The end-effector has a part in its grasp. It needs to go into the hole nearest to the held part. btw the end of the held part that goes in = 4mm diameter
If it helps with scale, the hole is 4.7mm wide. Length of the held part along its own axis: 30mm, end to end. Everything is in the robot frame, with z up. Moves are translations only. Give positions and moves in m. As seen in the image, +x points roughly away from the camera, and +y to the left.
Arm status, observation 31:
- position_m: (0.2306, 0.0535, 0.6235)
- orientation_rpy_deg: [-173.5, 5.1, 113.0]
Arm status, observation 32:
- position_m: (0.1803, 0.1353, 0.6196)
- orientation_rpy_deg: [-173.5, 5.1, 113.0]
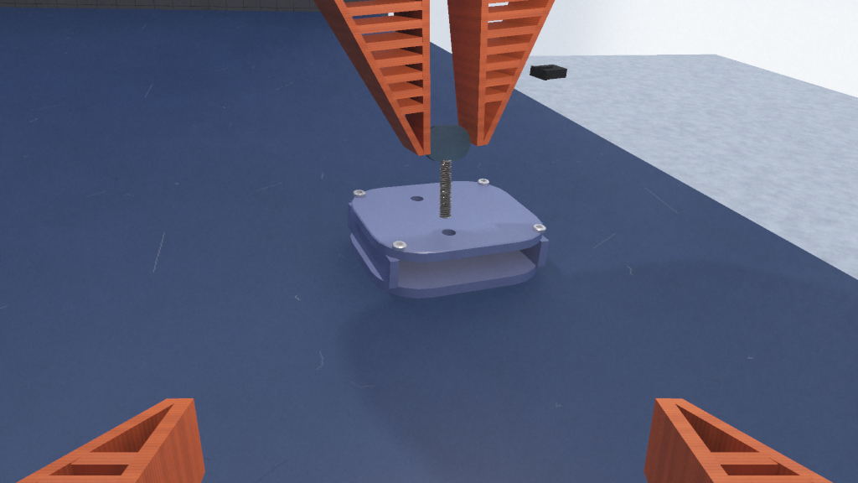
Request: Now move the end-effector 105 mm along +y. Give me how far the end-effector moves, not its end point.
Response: (0.0000, 0.1050, 0.0000)

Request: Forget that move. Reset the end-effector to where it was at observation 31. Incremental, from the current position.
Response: (0.0503, -0.0818, 0.0039)

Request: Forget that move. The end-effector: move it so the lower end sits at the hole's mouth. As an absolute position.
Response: (0.1781, 0.1337, 0.6152)
